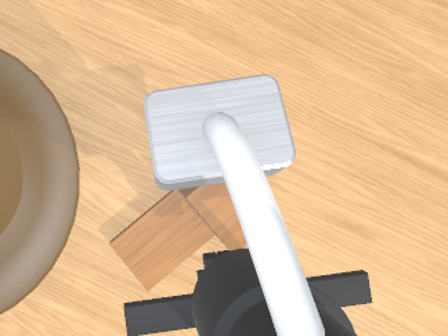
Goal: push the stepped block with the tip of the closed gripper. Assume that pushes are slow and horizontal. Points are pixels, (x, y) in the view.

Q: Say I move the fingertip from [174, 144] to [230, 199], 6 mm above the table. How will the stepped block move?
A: It slides, and turns clockwise by about 45° (seen from above).
